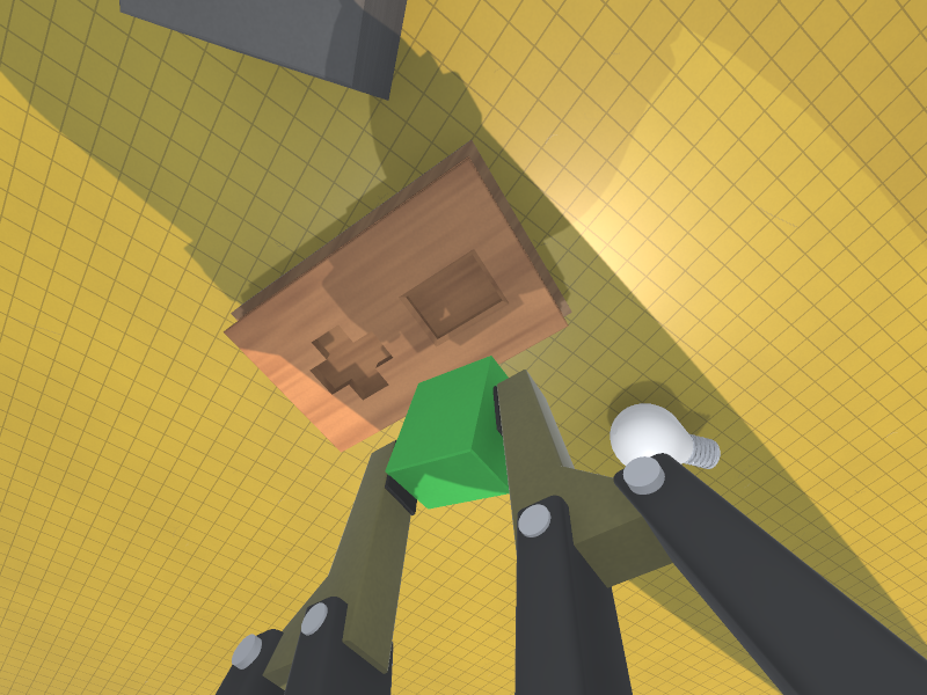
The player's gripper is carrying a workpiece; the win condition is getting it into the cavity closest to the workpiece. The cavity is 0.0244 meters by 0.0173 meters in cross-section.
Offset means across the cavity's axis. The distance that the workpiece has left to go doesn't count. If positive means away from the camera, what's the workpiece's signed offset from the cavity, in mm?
+12.4 mm
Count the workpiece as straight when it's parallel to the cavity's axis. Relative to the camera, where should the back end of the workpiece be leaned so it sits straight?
Toward the camera
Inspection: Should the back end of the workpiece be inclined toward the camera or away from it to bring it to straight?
The back end should be inclined 15.0° toward the camera.
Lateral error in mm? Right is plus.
5.3 mm
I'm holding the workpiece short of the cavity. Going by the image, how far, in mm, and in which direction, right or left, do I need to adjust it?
5.3 mm, left
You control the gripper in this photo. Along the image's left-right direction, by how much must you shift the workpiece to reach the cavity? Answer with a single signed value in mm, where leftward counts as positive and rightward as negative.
+5.3 mm
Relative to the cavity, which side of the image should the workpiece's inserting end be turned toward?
Left
